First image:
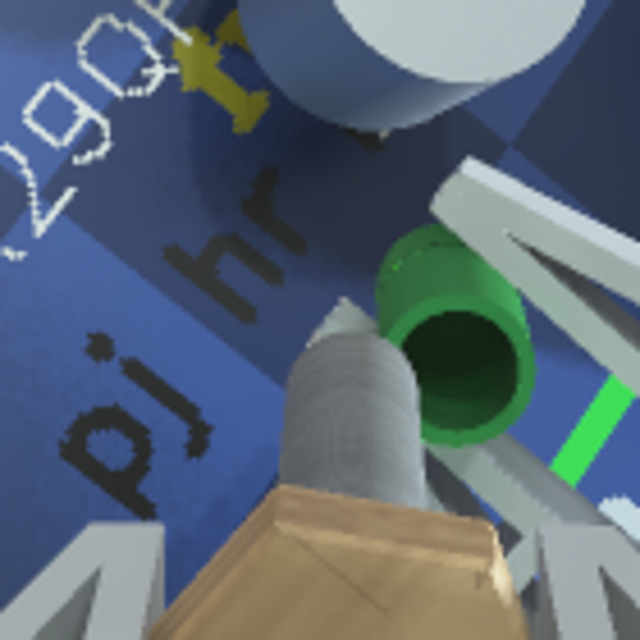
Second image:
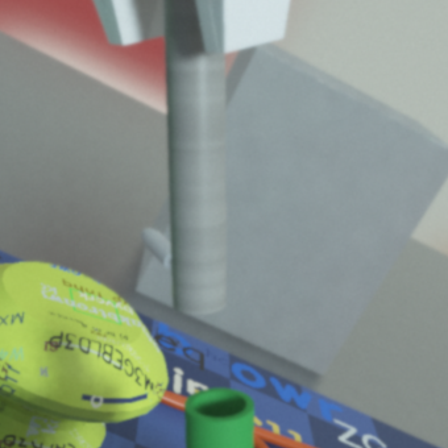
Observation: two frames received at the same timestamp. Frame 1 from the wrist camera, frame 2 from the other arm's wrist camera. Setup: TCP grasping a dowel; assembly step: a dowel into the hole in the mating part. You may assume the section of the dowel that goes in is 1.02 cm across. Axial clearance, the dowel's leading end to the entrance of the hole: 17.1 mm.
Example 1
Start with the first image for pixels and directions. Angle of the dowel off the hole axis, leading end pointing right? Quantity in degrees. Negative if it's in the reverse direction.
0

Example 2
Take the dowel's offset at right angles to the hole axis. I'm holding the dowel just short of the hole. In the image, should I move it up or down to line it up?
down
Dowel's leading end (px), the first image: (351,394)
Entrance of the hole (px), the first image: (457,370)
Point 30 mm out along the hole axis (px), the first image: (472,477)
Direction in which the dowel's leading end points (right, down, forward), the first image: [-0.02, -0.18, 0.98]
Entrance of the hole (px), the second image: (219,404)
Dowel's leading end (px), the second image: (199,304)
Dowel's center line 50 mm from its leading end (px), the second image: (194,26)
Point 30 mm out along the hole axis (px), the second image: (218,252)
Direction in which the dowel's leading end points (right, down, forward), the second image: [0.01, 0.93, 0.38]
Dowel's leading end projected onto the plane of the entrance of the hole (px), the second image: (200,383)
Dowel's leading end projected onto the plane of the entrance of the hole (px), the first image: (351,339)
